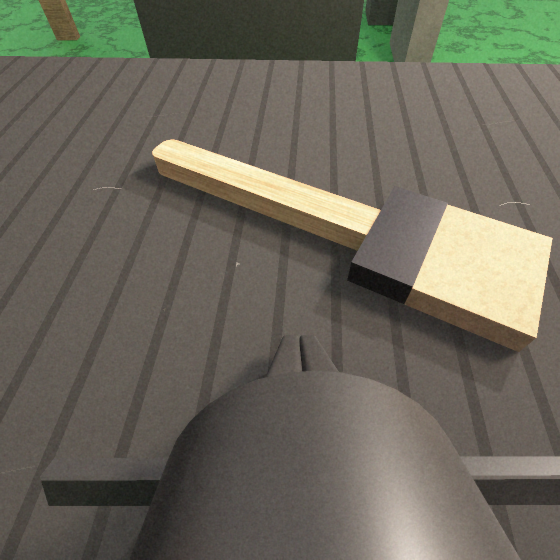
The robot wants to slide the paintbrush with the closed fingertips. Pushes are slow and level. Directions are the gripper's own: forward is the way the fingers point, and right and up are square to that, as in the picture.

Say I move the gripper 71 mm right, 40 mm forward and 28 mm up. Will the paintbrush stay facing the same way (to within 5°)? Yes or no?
No

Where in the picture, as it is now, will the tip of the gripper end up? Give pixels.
(451, 248)
